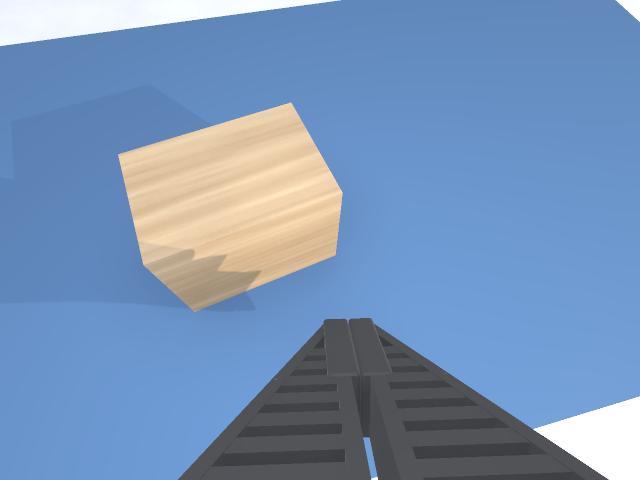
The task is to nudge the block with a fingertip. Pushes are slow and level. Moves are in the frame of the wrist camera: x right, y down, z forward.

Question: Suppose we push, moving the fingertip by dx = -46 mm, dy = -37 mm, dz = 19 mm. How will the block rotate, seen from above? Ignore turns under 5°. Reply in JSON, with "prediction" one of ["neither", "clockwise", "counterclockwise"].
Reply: {"prediction": "clockwise"}
